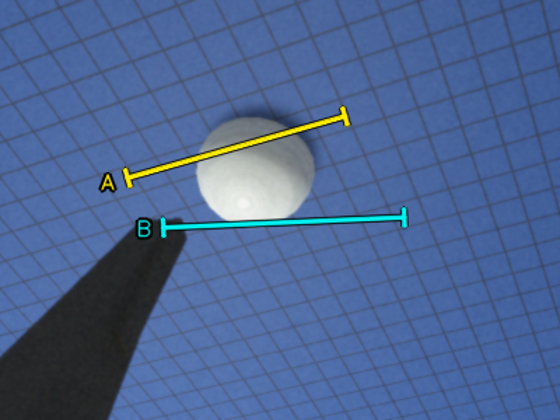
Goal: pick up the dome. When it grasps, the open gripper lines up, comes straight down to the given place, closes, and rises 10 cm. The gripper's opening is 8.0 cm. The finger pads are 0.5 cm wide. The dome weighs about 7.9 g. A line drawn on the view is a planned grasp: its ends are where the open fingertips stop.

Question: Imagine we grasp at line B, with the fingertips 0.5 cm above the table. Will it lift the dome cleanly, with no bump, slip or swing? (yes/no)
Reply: no
